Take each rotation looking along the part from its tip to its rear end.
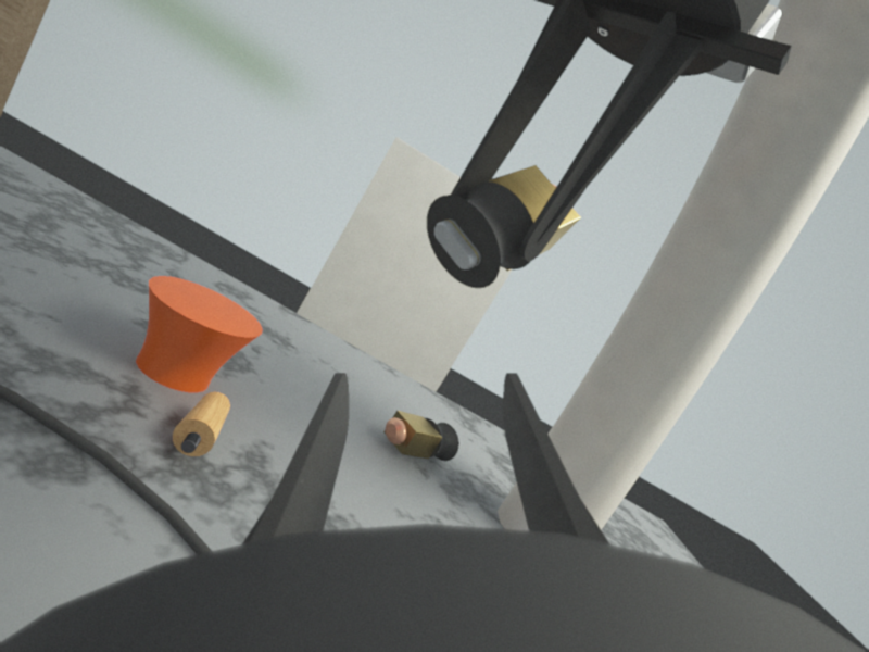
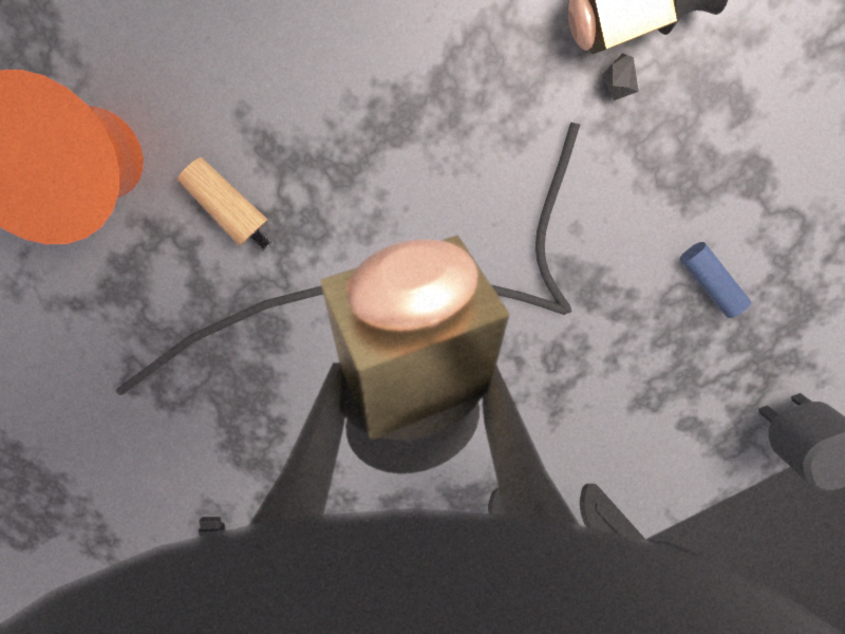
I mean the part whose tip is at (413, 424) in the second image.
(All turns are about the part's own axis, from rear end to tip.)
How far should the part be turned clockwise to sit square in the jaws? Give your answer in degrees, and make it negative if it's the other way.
-23
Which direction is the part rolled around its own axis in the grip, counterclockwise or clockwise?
Clockwise
